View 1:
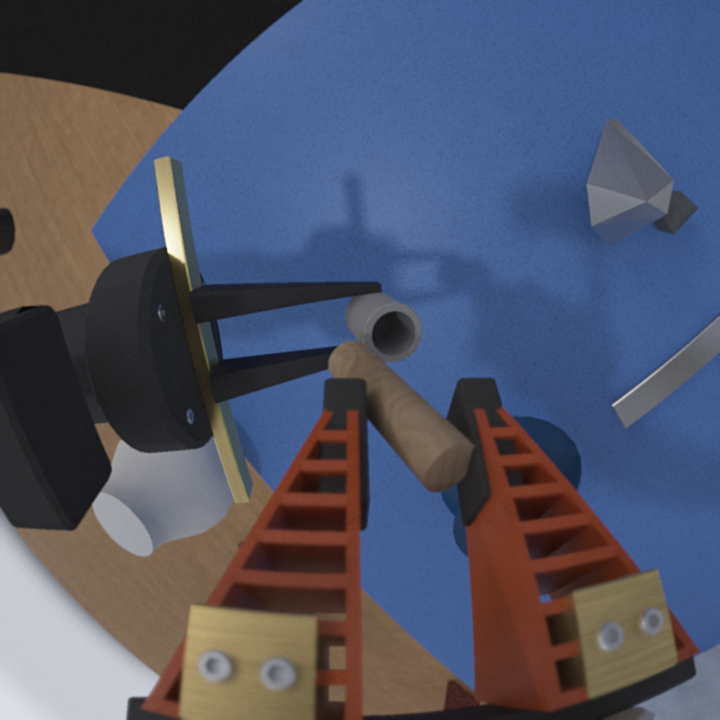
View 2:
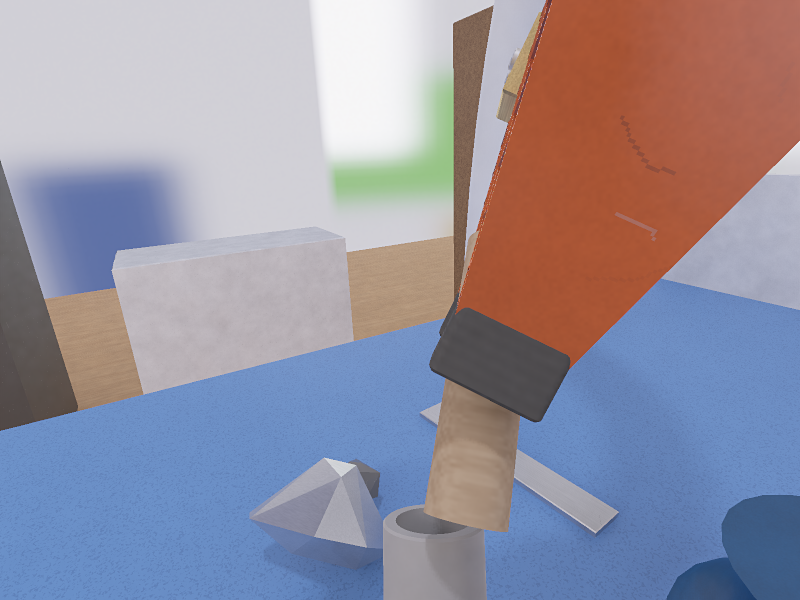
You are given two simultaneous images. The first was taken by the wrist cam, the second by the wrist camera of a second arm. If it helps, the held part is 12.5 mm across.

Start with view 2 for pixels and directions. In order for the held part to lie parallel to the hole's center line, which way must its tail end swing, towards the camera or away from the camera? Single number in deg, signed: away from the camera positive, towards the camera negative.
-14

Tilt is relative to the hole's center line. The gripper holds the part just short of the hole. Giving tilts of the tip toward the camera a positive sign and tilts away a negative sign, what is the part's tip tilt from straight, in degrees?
+14°

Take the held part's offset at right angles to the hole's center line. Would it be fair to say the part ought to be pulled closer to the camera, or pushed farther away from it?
pushed

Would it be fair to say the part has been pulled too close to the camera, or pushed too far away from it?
pulled

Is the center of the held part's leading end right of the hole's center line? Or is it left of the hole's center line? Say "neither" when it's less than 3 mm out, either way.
Right

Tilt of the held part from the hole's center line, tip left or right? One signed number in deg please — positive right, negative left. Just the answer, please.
-11
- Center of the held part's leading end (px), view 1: (349, 361)
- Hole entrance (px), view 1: (394, 333)
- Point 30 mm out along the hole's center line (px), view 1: (434, 366)
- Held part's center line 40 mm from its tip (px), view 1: (432, 449)
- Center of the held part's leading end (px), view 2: (465, 520)
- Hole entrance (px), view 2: (432, 519)
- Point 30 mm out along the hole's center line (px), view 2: (428, 352)
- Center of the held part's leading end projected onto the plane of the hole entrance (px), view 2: (466, 555)
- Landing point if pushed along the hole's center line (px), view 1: (345, 355)
